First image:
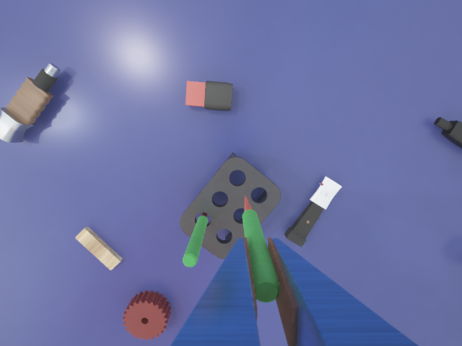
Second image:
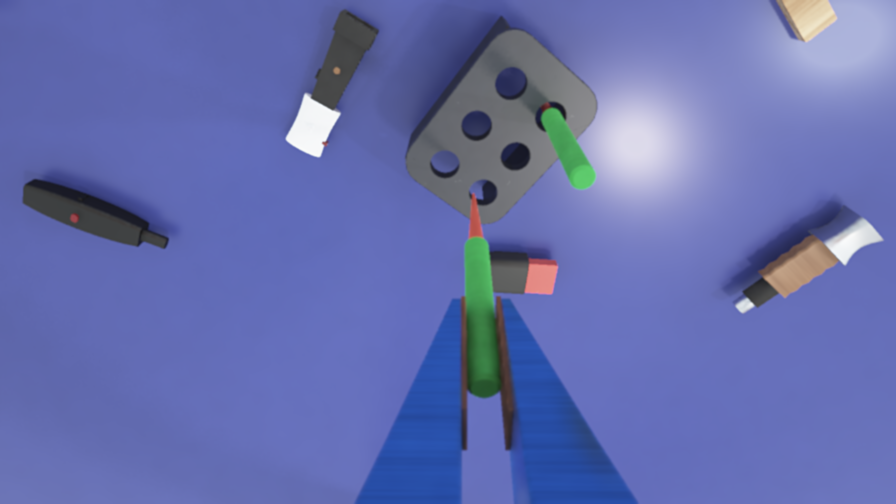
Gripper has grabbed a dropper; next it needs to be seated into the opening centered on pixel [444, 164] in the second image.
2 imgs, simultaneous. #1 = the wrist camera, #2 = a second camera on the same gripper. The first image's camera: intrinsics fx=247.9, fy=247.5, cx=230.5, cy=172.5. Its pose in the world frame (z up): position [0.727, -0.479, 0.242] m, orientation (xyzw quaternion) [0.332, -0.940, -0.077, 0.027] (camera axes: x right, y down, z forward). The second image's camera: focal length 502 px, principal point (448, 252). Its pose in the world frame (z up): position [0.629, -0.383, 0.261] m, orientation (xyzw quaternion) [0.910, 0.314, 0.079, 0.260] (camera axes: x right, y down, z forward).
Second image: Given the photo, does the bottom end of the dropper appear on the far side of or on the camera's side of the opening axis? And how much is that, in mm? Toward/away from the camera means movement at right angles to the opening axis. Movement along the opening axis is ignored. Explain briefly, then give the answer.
The second image: tip at (473, 194), opening at (444, 164)
The first image: tip at (245, 196), opening at (259, 195)
Let g be the gap along the axis, d the offset away from the second image's camera, and s the offset to the right in the second image
s ≈ 12.5 mm
In the second image it looks 11.5 mm out along the axis: 0.37 g + 0.93 d - 0.07 s = 11.5
In the first image it looks -3.1 mm out along the axis: 0.27 g - 0.87 d - 0.41 s = -3.1
Solving: g = 22.1 mm, d = 4.5 mm
Answer: Far side, 4.5 mm
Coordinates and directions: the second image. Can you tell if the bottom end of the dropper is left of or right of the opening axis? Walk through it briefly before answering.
Tip at (473, 194), opening at (444, 164)
Gap along the axis ≈ 21.9 mm
Pushed straight in, it lands at (472, 174)
Its miss has a component of 27.5 px right
Scale that way ≈ 2.2 px/mm
Offset = 27.5 / 2.2 = 12.5 mm
Answer: Right
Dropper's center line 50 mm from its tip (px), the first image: (250, 220)
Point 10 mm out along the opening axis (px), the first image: (260, 198)
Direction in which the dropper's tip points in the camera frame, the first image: [0.00, -0.16, 0.99]
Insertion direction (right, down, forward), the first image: [0.00, -0.16, 0.99]
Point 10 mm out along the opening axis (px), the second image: (444, 173)
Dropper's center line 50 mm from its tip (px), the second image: (477, 257)
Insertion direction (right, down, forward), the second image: [0.02, -0.52, 0.85]
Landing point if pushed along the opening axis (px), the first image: (243, 189)
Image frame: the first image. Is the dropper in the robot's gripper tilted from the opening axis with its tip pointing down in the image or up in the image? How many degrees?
0 deg
